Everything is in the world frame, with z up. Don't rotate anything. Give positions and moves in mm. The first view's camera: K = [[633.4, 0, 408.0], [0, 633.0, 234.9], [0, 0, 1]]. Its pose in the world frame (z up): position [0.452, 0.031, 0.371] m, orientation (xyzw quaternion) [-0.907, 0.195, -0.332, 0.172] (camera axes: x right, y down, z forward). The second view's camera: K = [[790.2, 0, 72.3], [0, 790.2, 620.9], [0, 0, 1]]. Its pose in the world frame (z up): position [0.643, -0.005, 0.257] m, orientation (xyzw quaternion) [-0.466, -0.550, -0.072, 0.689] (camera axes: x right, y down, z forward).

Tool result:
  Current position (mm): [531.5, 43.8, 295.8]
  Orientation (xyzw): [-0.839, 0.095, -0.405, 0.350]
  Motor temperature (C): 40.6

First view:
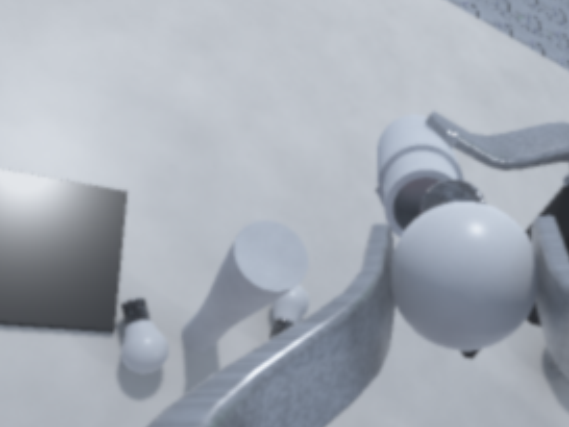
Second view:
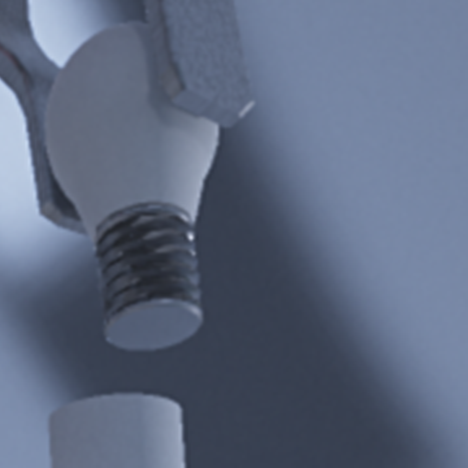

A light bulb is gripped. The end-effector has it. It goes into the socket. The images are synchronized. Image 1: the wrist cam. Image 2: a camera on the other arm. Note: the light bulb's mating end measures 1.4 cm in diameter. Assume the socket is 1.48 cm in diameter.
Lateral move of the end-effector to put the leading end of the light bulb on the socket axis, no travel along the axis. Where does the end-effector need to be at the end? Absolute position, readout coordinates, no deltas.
[528.2, 43.0, 290.5]
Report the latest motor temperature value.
40.6 C
